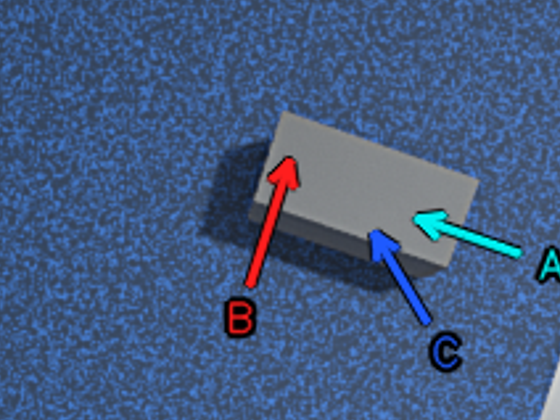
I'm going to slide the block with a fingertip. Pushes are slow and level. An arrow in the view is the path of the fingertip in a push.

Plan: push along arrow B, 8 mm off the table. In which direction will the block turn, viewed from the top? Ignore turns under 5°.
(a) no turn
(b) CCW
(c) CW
c
